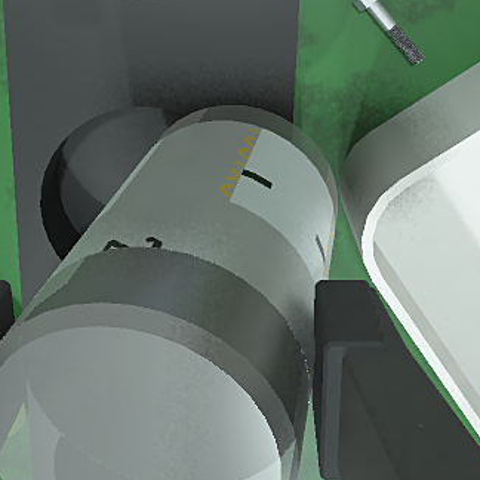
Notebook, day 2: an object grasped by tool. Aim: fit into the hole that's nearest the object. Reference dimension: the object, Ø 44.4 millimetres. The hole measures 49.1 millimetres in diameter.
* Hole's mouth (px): (145, 208)
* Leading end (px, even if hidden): (240, 195)
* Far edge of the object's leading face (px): (226, 269)
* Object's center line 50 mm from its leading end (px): (183, 326)
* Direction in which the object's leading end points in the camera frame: [0.16, -0.39, 0.91]
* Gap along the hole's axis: 6 mm
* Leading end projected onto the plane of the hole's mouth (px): (240, 186)
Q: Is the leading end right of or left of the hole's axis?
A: Right
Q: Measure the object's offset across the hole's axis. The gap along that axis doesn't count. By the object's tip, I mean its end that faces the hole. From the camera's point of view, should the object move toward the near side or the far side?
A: Toward the far side.
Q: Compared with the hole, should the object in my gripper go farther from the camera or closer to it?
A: It should go farther from the camera.
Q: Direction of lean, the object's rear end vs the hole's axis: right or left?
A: Left
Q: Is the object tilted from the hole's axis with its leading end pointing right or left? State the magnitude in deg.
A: Right, 9°
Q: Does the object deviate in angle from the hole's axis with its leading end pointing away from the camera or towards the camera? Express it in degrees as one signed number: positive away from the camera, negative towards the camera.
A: -8
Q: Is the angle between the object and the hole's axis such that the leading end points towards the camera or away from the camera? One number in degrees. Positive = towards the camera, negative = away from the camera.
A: 8
